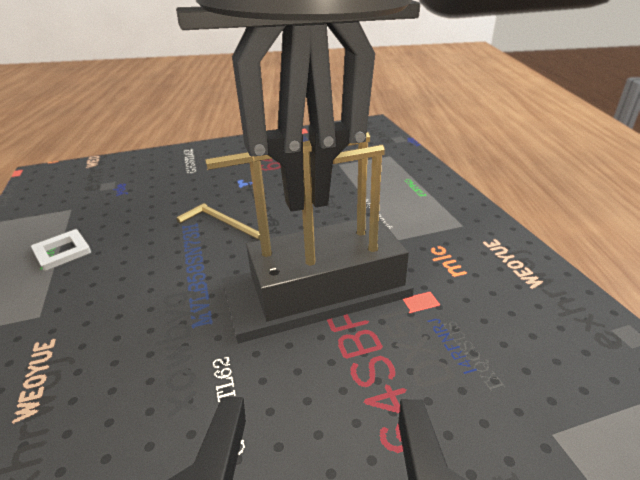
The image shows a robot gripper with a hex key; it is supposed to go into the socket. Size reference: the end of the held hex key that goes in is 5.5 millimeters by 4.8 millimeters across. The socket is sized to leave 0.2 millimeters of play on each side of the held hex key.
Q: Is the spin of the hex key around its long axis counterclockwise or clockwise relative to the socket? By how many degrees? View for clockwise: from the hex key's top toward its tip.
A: Unclear from this view: somewhere between 21° clockwise and 15° counterclockwise. A closer look or another angle would help.
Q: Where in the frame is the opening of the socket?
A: (274, 271)
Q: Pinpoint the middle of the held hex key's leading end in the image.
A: (310, 263)
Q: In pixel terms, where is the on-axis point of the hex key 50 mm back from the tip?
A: (305, 180)
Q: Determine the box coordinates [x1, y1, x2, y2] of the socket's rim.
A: [269, 268, 279, 275]
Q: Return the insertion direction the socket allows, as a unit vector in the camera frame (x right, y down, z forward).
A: [0.03, 0.81, 0.58]
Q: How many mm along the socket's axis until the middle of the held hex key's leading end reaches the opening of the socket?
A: 4.2 mm
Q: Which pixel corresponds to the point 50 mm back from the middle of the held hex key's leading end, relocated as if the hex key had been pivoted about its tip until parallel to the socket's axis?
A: (305, 180)
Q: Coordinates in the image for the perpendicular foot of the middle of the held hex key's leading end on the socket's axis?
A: (273, 265)
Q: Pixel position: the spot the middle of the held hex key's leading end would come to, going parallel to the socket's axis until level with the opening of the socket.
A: (311, 269)
